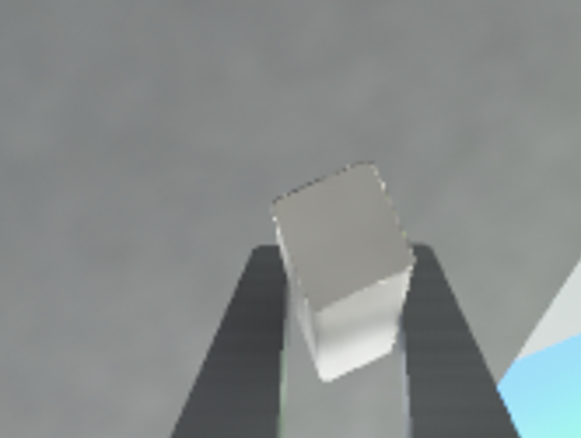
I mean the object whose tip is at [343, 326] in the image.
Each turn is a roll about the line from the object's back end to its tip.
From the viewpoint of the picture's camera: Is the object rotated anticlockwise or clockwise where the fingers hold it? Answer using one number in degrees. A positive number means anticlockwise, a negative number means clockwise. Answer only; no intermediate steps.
22.6

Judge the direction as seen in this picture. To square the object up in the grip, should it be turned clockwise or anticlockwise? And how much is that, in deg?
22.6 degrees clockwise

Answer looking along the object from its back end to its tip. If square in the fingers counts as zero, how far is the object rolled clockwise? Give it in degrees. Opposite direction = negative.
-22.6
